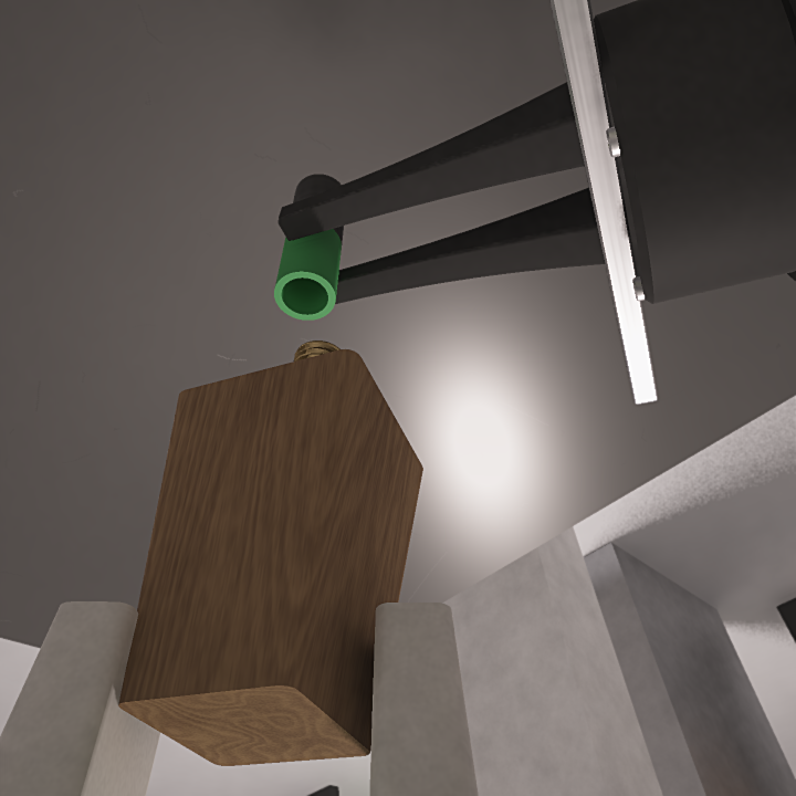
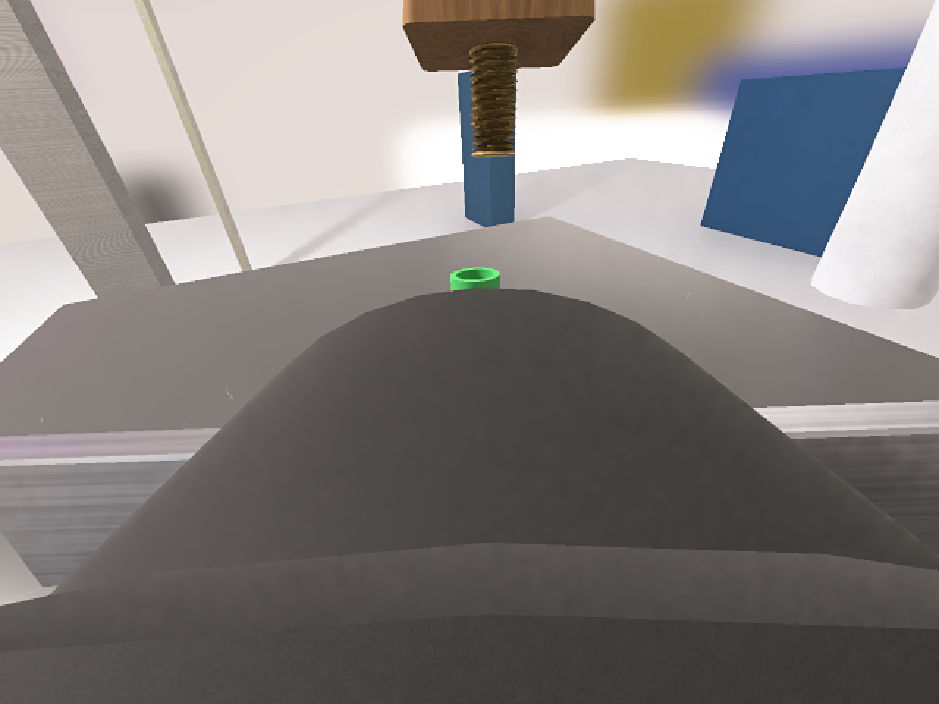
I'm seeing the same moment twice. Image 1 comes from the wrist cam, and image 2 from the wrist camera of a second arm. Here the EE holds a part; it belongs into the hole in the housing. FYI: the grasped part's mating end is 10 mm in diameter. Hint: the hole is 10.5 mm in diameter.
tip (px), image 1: (320, 358)
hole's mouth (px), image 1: (305, 296)
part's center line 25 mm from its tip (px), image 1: (301, 463)
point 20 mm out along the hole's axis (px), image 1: (295, 357)
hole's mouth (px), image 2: (475, 274)
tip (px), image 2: (493, 156)
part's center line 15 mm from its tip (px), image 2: (493, 74)
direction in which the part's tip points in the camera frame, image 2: [0.03, 0.91, 0.42]
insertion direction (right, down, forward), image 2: [0.05, 0.89, 0.45]
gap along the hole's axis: 28.8 mm
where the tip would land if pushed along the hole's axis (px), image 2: (495, 283)
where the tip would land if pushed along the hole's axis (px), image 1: (332, 266)
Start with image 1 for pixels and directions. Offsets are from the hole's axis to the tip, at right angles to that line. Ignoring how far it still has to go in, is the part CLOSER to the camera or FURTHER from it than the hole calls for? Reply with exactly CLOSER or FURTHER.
CLOSER
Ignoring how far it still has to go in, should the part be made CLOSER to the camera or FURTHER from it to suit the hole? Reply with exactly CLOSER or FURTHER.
FURTHER
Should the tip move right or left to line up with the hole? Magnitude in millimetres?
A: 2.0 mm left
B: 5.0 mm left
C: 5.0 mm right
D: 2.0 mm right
B
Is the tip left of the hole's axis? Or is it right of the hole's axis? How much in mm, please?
5.0 mm right
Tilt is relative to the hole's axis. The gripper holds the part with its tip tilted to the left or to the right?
The tip is tilted to the right.
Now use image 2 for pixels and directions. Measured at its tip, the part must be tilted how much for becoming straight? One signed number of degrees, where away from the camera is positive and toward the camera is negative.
+2°
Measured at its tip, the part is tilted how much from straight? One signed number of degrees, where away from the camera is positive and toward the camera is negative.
-2°
